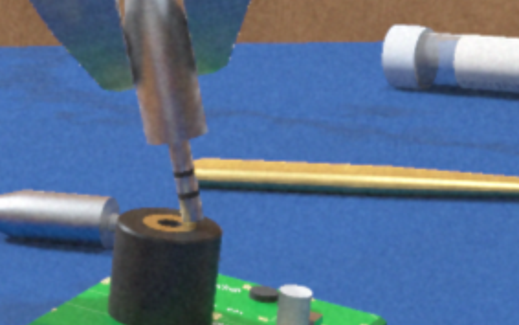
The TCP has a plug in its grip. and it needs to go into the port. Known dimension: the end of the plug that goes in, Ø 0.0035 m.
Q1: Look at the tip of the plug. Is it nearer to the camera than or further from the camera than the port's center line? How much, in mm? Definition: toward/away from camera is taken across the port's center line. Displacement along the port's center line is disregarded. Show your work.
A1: Tip at x=194, y=222, port at x=169, y=223
Gap along the axis ≈ 0.5 mm
Pushed straight in, it lands at x=193, y=225
Its miss has a component of 0.7 px further from the camera
Scale that way ≈ 1.92 px/mm
Offset = 0.7 / 1.92 = 0.4 mm
Final answer: Further, 0.4 mm
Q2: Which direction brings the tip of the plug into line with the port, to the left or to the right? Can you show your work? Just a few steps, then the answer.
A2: Tip at x=194, y=222, port at x=169, y=223
Gap along the axis ≈ 0.5 mm
Pushed straight in, it lands at x=193, y=225
Its miss has a component of 24.2 px to the right
Scale that way ≈ 6.27 px/mm
Offset = 24.2 / 6.27 = 3.9 mm
Final answer: Left
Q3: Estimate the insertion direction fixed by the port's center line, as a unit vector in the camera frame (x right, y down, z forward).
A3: [-0.10, 0.99, 0.09]
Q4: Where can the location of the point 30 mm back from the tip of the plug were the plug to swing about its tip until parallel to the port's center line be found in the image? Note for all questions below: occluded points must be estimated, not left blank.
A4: x=214, y=38
